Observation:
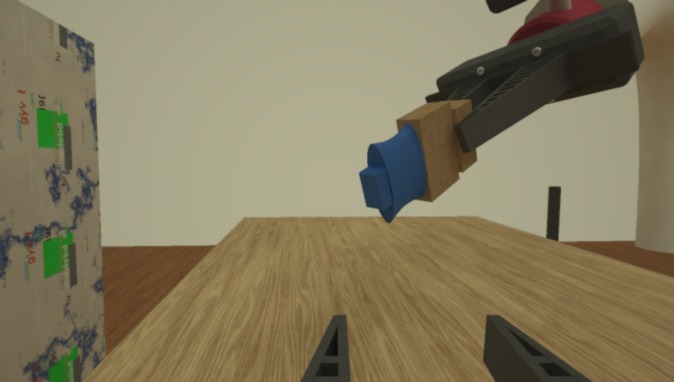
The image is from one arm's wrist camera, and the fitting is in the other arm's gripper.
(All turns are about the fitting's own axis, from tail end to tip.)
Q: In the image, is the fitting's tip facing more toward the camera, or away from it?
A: toward
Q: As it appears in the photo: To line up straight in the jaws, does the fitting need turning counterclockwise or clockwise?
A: counterclockwise
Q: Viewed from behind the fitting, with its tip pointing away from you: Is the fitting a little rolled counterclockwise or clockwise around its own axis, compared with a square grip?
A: counterclockwise
